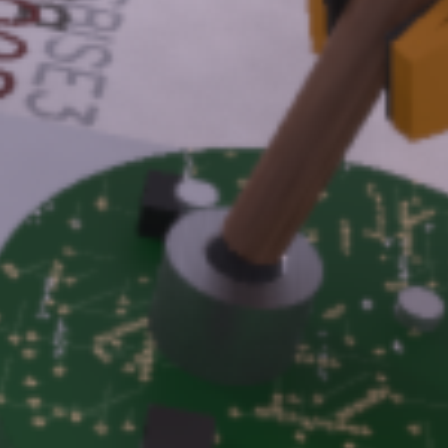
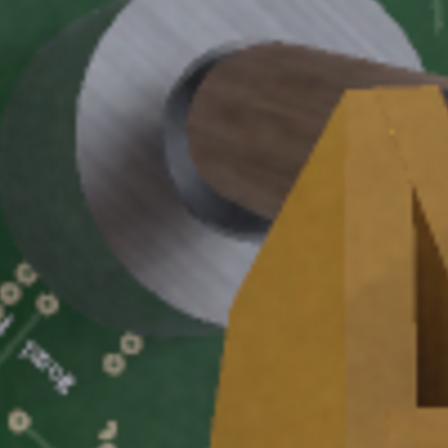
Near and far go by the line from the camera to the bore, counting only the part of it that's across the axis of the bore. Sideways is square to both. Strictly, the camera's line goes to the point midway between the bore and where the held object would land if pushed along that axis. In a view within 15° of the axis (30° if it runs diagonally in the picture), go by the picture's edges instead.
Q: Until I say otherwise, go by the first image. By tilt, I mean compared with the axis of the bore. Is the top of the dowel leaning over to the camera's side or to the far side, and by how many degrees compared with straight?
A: To the far side, 7 degrees.
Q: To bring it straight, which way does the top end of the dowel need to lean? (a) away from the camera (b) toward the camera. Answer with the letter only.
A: b
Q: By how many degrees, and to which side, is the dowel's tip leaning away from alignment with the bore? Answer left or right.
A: 14 degrees, left
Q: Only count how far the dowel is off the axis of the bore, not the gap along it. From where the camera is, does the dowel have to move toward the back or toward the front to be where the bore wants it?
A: back
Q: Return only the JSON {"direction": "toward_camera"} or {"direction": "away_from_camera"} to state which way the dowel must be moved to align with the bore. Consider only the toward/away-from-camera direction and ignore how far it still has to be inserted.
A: {"direction": "away_from_camera"}
